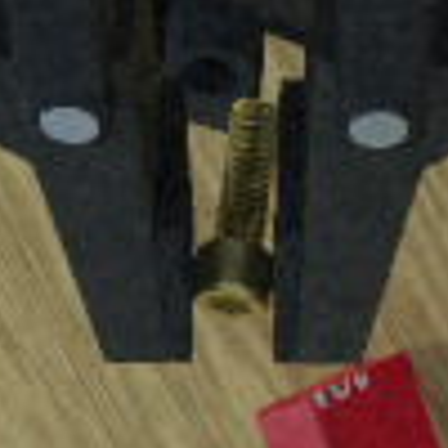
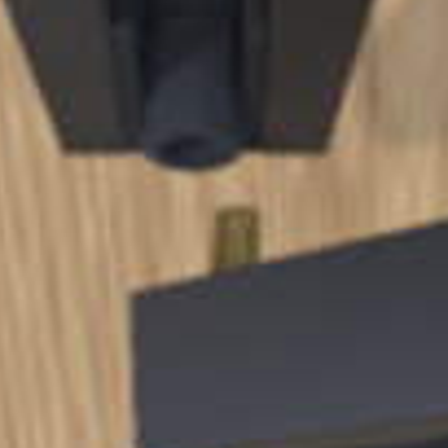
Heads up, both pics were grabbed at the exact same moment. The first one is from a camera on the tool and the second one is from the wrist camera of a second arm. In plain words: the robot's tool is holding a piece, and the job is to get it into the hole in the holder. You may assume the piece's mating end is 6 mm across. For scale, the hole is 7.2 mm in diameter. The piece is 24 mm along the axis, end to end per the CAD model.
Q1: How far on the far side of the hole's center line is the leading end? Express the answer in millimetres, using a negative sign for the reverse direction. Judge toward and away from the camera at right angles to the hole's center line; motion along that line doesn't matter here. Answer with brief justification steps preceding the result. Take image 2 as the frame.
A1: Image 2: leading end at (236, 215), hole at (192, 151)
Image 1: leading end at (256, 111), hole at (209, 77)
Let g be the gap along the axis, d the offset away from image 2's camera, and s the offset to the right in image 2
s ≈ 4.9 mm
In image 2 it looks 6.9 mm out along the axis: 0.9 g + 0.43 d - 0.01 s = 6.9
In image 1 it looks 5.8 mm across the axis (right is positive): 0.92 d + 0.4 s = 5.8
Solving: g = 5.7 mm, d = 4.2 mm
Answer: 4.2
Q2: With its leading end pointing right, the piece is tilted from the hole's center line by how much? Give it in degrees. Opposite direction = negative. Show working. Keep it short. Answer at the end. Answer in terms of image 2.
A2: Leading end at (236, 215)
10 mm back along its center line: (231, 298)
If it were straight, that would be at (236, 299)
The difference has a component of 5.5 px left
At about 9.05 px/mm, that's 5.5 / 9.05 = 0.6 mm
Its tail end leans asin(0.6 / 10) = 3° that way, so its leading end points right
Answer: 3
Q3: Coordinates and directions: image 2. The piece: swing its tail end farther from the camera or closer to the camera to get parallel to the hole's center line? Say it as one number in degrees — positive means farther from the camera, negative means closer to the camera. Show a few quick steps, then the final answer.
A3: Leading end at (236, 215)
10 mm back along its center line: (231, 298)
If it were straight, that would be at (236, 299)
The difference has a component of 1.4 px closer to the camera
At about 3.01 px/mm, that's 1.4 / 3.01 = 0.5 mm
Its tail end leans asin(0.5 / 10) = 3° that way, so its leading end points farther from the camera
Answer: 3
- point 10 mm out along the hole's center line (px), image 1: (203, 153)
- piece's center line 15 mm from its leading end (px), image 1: (240, 230)
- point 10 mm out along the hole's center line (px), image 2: (192, 236)
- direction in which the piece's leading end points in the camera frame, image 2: [0.06, -0.96, 0.27]
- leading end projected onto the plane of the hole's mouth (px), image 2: (236, 168)
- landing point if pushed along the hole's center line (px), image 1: (259, 68)
